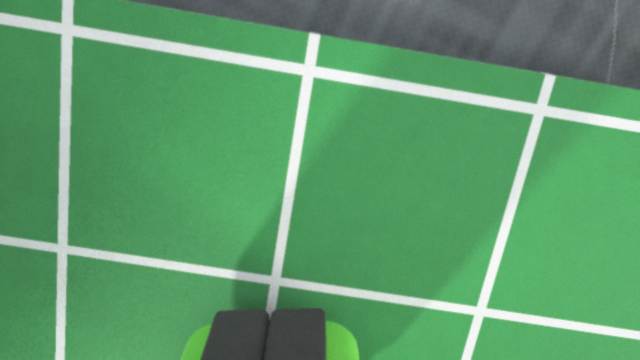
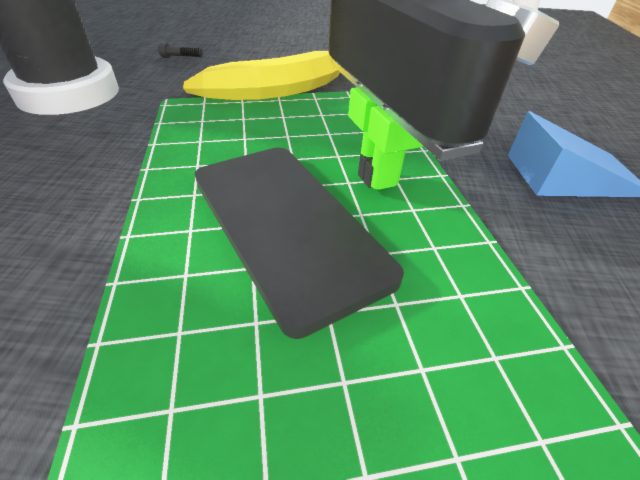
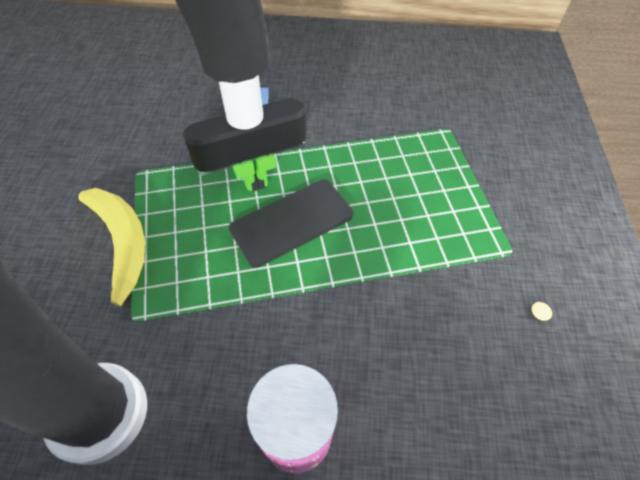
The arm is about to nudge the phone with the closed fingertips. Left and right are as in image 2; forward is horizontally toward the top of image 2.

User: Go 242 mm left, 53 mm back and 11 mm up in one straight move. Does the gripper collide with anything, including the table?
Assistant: Yes
